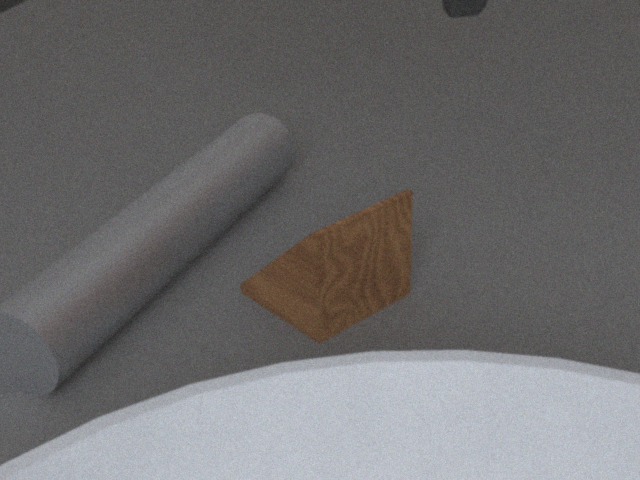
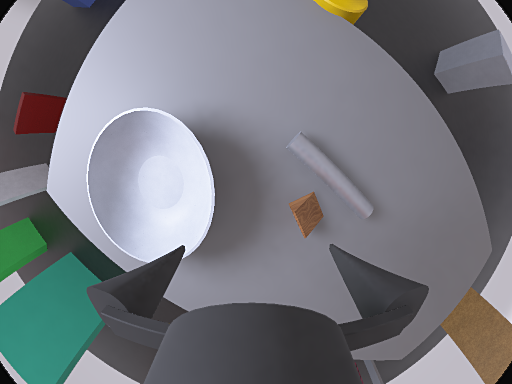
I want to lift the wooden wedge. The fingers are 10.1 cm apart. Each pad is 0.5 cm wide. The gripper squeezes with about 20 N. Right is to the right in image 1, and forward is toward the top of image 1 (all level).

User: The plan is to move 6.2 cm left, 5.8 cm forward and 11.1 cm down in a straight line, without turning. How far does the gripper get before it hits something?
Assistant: All the way
